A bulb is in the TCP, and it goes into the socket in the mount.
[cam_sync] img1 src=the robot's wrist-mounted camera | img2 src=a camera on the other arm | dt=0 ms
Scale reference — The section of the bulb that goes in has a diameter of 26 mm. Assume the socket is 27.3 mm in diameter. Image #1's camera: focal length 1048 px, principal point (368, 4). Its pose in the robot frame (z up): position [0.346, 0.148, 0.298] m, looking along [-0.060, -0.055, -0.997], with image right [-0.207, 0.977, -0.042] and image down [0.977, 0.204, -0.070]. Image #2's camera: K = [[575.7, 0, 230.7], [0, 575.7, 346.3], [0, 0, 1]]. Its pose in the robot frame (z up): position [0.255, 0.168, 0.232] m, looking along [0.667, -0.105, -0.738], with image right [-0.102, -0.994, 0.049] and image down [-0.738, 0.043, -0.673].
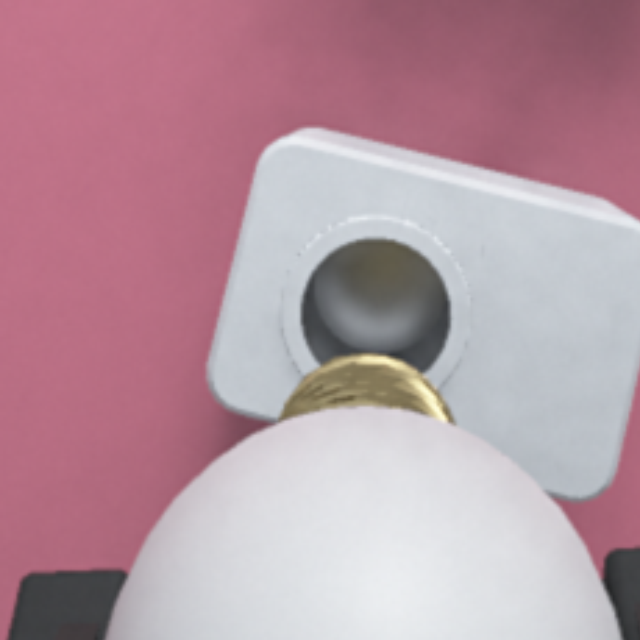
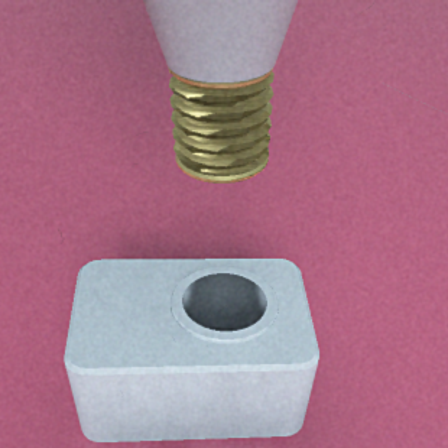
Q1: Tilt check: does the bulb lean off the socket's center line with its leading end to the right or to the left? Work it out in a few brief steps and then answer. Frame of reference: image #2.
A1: Leading end at (222, 160)
30 mm back along its center line: (221, 42)
If it were straight, that would be at (226, 43)
The difference has a component of 5.9 px to the left
At about 4.29 px/mm, that's 5.9 / 4.29 = 1.4 mm
Its rear end leans asin(1.4 / 30) = 3° that way, so its leading end points to the right
Answer: right
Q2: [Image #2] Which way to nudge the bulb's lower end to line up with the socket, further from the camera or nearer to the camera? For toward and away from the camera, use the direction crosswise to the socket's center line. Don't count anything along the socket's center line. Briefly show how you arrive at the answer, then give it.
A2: Image #2: leading end at (222, 160), socket at (224, 300)
Image #1: leading end at (366, 445), socket at (375, 314)
Let g be the gap along the axis, d the offset away from image #2's camera, and s the offset to the right in image #2
s ≈ -2.8 mm
In image #2 it looks 37.9 mm out along the axis: 0.73 g + 0.68 d + 0.01 s = 37.9
In image #1 it looks 17.2 mm out along the axis: 0.22 g + 0.96 d - 0.17 s = 17.2
Solving: g = 45.4 mm, d = 7.0 mm
Answer: nearer
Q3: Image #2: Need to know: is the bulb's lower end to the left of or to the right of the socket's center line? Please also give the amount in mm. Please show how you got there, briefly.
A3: Leading end at (222, 160), socket at (224, 300)
Gap along the axis ≈ 45.2 mm
Pushed straight in, it lands at (217, 285)
Its miss has a component of 8.5 px to the left
Scale that way ≈ 3.08 px/mm
Offset = 8.5 / 3.08 = 2.8 mm
Answer: 2.8 mm left
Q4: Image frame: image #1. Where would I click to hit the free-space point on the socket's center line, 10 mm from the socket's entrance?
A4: (373, 327)
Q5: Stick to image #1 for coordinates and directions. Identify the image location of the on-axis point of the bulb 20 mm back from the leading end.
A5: (365, 509)
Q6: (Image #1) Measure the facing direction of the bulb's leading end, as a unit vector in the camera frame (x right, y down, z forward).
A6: [0.00, 0.04, 1.00]
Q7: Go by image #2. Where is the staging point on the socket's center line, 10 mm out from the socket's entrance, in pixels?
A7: (226, 277)
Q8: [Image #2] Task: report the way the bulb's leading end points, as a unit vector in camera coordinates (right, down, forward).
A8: [0.00, 0.68, 0.73]
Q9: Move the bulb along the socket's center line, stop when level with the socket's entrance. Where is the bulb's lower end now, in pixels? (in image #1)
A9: (377, 357)
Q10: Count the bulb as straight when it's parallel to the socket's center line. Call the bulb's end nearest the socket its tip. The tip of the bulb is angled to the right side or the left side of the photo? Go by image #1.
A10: It is angled to the left side.
